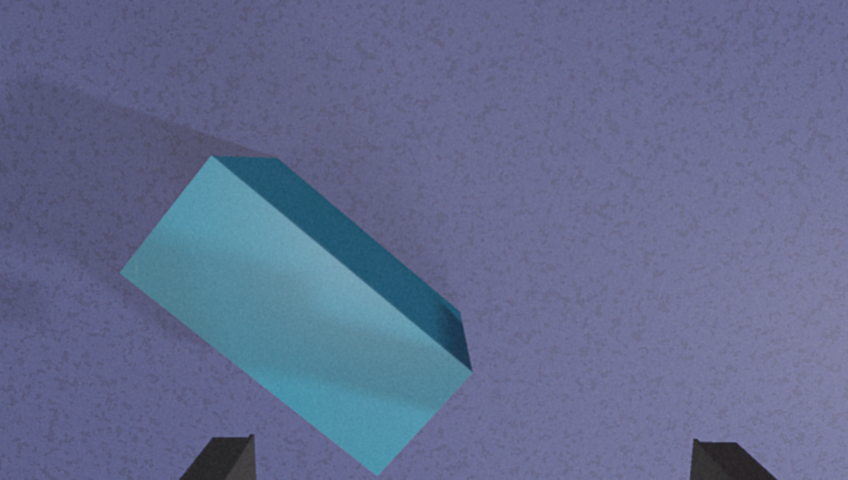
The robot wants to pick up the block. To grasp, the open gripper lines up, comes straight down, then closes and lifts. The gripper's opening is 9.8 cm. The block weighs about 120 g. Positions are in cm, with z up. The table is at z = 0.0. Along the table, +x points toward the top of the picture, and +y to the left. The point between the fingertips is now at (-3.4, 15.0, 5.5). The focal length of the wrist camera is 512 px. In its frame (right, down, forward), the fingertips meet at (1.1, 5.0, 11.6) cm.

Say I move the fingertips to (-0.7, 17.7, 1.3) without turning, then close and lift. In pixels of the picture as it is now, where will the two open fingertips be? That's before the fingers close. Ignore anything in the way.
(208, 295) and (535, 297)

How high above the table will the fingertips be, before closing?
1.3 cm

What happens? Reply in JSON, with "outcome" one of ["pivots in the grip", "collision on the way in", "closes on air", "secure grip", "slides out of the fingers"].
{"outcome": "secure grip"}

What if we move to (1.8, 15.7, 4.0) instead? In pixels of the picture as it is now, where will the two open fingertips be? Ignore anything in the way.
(236, 220) and (645, 223)

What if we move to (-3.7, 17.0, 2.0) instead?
(228, 399) and (562, 402)

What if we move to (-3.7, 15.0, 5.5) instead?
(256, 471) and (689, 475)
